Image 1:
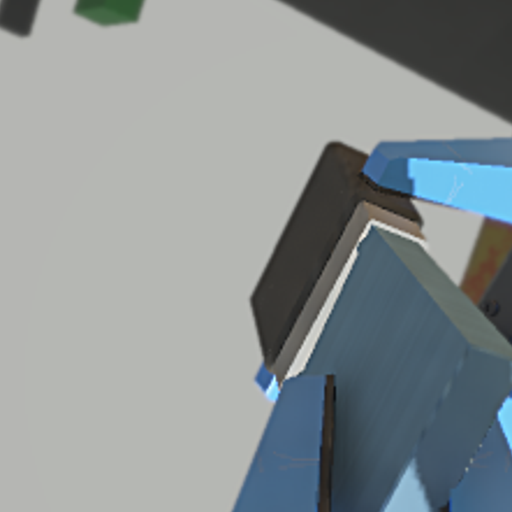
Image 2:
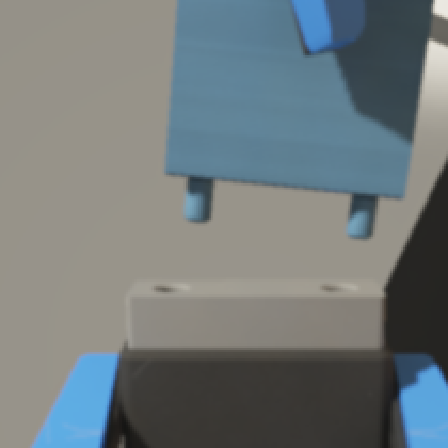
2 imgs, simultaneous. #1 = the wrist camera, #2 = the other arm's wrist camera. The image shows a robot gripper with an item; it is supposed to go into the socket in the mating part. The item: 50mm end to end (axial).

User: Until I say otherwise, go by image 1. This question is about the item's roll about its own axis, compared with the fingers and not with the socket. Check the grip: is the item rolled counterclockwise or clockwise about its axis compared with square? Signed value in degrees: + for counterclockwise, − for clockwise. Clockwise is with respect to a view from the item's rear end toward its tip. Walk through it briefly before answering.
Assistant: Across its tip, its midline runs from (301, 387) to (373, 236)
Square in the fingers, that would run from (338, 390) to (333, 231)
So it's rolled about 27° clockwise
=> -27
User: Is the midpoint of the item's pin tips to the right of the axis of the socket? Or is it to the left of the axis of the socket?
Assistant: left
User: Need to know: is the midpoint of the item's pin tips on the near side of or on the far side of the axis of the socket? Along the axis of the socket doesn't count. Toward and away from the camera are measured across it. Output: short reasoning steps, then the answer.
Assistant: Image 1: tip at (336, 314), socket at (351, 320)
Image 2: tip at (278, 229), socket at (255, 287)
Let g be the gap along the axis, d the offset away from image 1's camera, and s the offset to the right in image 1
s ≈ -2.1 mm
In image 1 it looks -1.9 mm out along the axis: 0.54 g + 0.84 d + 0.01 s = -1.9
In image 2 it looks 9.2 mm out along the axis: 0.98 g - 0.15 d - 0.14 s = 9.2
Solving: g = 8.0 mm, d = -7.4 mm
=> near side
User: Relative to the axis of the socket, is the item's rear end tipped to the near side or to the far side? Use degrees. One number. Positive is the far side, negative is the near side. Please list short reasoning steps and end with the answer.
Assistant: Tip at (336, 314)
50 mm back along its center line: (431, 478)
If it were straight, that would be at (410, 509)
The difference has a component of 20.3 px to the near side
At about 5.69 px/mm, that's 20.3 / 5.69 = 3.6 mm
Its rear end leans asin(3.6 / 50) = 4° that way, so its tip points to the far side
=> -4
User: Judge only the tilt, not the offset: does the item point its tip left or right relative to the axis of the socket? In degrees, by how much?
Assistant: left, 5 degrees
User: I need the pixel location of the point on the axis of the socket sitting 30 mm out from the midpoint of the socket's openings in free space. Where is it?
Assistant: (390, 416)
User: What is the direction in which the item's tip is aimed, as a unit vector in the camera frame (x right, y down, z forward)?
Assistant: [-0.27, -0.47, 0.84]
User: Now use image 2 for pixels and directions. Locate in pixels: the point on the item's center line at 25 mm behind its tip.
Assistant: (297, 63)
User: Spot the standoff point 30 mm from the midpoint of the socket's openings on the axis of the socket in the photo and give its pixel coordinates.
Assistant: (255, 82)
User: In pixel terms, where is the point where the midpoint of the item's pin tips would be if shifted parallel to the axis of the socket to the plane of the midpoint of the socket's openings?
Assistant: (278, 279)
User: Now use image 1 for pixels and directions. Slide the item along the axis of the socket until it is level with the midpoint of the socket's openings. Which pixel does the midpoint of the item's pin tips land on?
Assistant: (327, 292)
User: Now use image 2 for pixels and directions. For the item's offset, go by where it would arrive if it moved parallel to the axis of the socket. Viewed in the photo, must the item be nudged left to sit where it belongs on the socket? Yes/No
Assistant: Yes
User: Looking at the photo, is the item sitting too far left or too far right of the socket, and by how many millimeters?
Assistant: Too far right, 3.5 mm
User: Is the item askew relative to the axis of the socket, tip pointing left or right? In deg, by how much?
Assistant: left, 6 degrees
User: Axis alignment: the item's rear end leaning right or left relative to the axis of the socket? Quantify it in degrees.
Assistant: right, 6 degrees
